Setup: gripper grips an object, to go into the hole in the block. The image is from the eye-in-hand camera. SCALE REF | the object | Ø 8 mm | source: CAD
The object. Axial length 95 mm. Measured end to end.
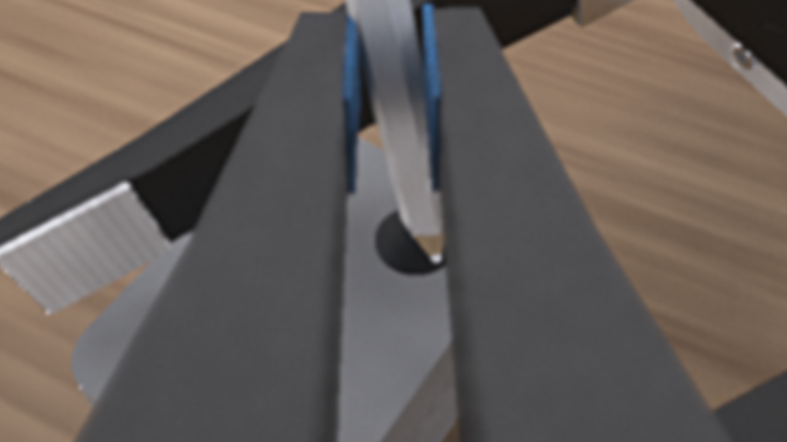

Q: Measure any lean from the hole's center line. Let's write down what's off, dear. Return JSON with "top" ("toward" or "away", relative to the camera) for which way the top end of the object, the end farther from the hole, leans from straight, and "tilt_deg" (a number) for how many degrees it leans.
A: {"top": "away", "tilt_deg": 7}

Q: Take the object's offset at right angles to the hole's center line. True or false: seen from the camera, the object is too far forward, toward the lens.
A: True

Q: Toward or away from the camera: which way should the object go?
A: Away from the camera

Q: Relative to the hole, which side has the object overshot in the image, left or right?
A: Right

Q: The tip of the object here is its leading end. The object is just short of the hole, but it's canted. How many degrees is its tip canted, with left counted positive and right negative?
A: -10°

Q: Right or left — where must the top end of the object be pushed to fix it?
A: It must be pushed to the right.

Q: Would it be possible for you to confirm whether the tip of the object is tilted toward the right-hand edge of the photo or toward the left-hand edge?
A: It is tilted toward the right-hand edge.
